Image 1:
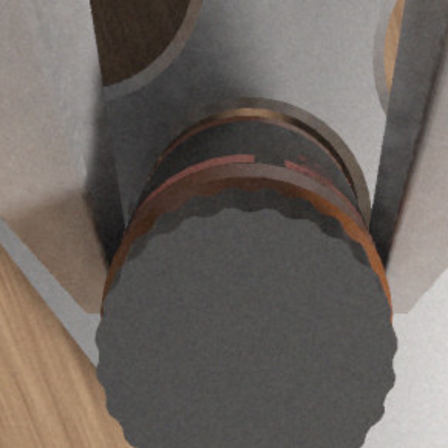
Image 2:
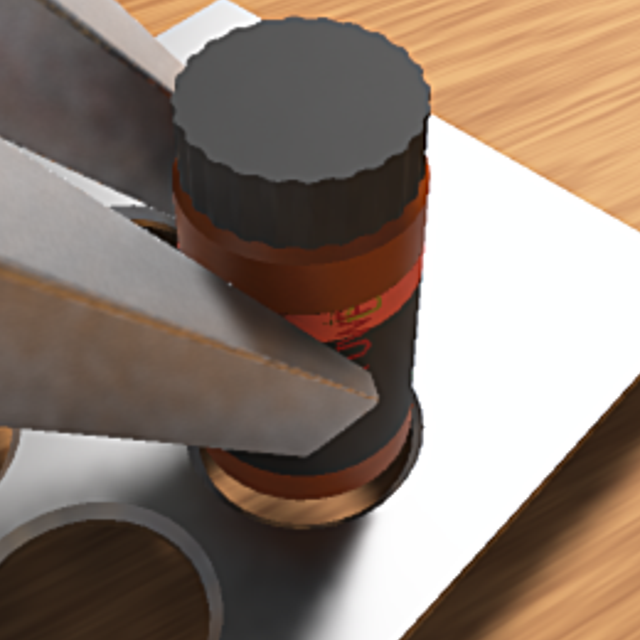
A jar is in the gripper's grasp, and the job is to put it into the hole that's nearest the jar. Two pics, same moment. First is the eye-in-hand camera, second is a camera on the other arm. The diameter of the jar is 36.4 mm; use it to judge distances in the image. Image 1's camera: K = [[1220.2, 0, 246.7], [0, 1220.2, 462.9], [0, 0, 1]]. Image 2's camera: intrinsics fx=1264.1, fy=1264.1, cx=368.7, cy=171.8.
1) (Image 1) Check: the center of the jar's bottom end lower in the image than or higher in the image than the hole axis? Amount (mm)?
0.3 mm higher
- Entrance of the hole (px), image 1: (250, 223)
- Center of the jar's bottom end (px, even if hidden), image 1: (247, 225)
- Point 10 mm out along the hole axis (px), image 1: (250, 236)
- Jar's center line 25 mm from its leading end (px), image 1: (247, 261)
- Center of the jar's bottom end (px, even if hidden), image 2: (304, 414)
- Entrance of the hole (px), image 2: (305, 422)
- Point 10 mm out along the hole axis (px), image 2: (305, 387)
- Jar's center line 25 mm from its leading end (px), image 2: (303, 319)
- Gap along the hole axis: 3.0 mm
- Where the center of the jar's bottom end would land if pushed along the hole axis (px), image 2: (304, 424)
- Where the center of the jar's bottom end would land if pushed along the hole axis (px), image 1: (247, 221)

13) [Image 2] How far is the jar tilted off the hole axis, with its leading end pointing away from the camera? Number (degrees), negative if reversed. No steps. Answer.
0.1

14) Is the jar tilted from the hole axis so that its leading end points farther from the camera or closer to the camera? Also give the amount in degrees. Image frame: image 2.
0.1 deg farther
